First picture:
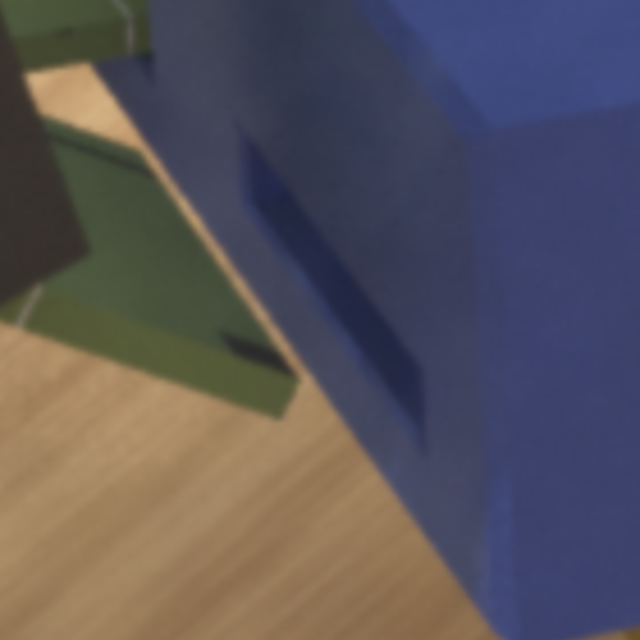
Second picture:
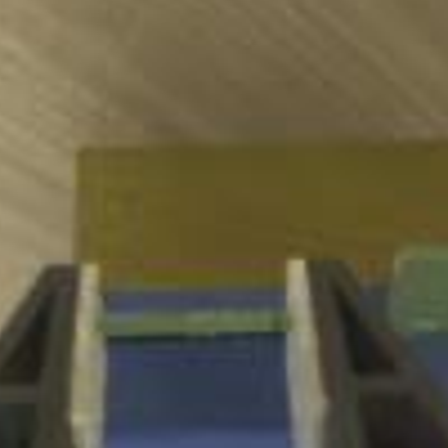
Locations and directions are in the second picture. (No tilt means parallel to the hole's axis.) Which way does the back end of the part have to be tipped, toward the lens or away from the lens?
Away from the lens
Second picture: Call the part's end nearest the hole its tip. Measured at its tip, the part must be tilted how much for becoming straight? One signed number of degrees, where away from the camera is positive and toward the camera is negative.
-32°
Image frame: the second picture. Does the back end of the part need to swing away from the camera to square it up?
Yes
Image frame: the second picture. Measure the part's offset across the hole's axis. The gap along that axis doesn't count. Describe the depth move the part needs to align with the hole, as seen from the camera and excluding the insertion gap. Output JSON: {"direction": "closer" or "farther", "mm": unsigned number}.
{"direction": "farther", "mm": 1.6}
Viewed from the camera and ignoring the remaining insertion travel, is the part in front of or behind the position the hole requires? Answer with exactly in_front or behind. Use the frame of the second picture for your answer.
in_front
